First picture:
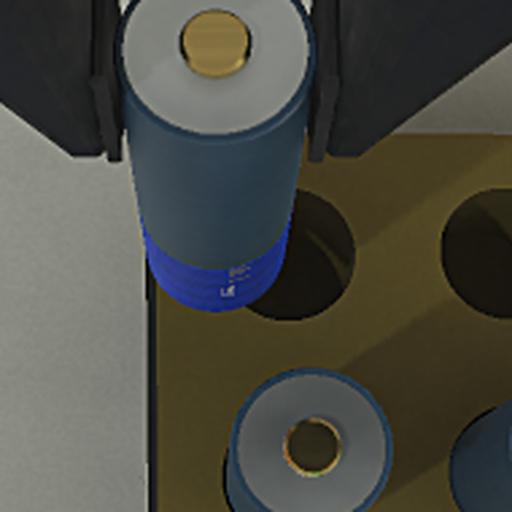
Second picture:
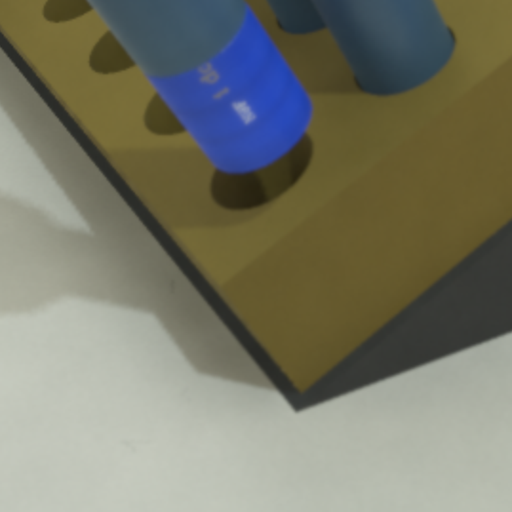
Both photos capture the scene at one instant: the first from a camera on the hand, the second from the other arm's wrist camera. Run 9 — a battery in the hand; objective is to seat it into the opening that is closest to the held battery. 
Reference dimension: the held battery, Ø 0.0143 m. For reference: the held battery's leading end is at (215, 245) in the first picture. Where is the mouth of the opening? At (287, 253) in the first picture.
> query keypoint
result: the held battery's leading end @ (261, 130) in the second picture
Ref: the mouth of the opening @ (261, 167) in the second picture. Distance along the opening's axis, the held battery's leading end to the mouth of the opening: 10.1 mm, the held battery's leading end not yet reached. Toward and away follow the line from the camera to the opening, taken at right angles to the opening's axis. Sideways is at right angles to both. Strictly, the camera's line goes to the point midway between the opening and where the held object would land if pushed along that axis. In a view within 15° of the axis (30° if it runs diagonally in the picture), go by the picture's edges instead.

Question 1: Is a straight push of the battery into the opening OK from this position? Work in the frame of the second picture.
No. Move the battery 2.6 mm left and 7.7 mm away from the camera. Then guide it straight in.
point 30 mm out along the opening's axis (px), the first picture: (304, 175)
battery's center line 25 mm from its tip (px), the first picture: (215, 165)
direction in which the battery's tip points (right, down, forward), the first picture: [0.00, 0.15, 0.99]
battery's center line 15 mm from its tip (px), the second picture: (200, 45)
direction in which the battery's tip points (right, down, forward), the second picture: [0.39, 0.69, 0.62]
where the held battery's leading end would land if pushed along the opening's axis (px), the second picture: (297, 185)
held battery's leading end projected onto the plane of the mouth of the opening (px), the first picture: (215, 268)
